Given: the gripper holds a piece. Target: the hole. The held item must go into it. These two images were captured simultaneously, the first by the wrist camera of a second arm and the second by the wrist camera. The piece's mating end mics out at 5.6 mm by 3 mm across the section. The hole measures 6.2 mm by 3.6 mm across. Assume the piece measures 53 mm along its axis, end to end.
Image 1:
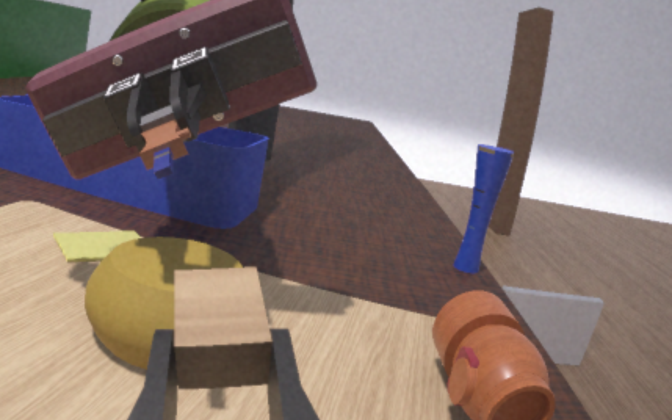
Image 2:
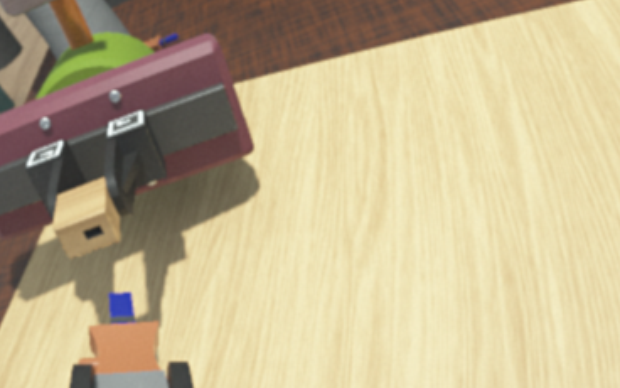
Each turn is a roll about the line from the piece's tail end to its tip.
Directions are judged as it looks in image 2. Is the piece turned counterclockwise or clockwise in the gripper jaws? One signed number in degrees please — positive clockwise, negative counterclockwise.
0
